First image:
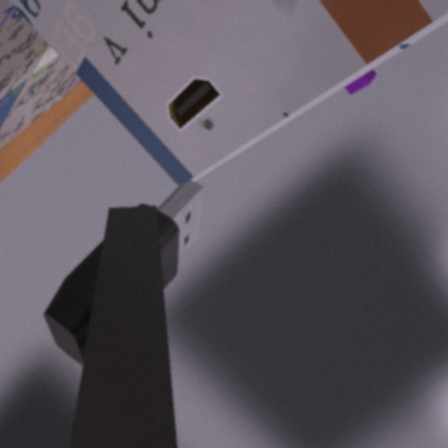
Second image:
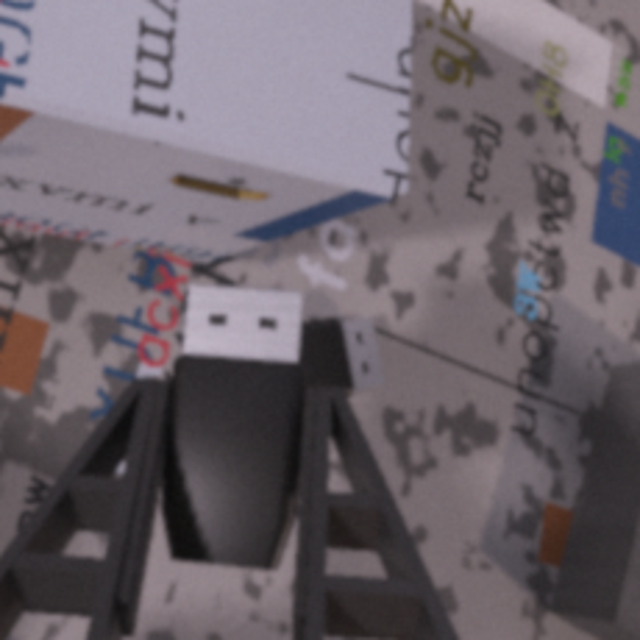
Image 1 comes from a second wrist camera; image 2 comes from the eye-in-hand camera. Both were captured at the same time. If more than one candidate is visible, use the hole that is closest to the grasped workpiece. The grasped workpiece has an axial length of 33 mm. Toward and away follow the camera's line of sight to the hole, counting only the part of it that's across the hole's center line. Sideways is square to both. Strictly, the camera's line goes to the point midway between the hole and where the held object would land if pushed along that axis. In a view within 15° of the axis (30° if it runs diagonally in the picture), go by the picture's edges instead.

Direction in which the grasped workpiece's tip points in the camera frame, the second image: [0.09, -0.98, 0.18]
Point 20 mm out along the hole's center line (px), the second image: (208, 329)
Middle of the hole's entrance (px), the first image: (190, 102)
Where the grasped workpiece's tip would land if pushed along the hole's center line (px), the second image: (254, 163)
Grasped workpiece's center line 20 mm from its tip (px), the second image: (233, 451)
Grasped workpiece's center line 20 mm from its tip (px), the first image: (119, 283)

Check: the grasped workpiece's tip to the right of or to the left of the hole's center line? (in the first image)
Right

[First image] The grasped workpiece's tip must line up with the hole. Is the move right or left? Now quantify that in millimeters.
12.9 mm left
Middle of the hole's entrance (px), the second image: (217, 188)

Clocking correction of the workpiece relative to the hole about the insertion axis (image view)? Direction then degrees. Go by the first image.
CW 35 deg

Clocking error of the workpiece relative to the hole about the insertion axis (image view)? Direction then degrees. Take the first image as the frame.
CCW 35 deg
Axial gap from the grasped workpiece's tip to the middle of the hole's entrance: 16.7 mm
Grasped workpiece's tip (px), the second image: (246, 290)

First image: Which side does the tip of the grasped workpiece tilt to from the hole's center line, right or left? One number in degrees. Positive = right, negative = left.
3

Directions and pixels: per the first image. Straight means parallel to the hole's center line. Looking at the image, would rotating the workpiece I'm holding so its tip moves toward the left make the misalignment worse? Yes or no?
No
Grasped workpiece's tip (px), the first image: (191, 207)
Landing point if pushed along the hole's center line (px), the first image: (240, 149)
